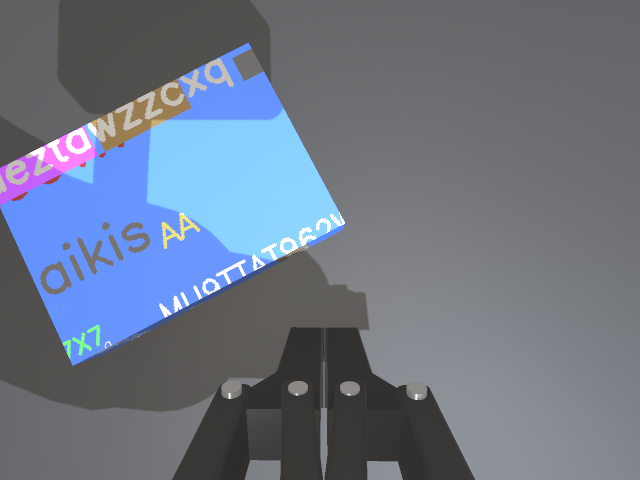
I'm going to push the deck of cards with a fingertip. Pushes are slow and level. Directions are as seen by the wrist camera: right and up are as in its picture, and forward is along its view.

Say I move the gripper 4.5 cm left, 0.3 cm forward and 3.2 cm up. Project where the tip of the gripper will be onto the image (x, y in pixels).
(183, 245)

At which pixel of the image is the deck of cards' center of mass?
(174, 204)

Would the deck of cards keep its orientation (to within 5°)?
No.
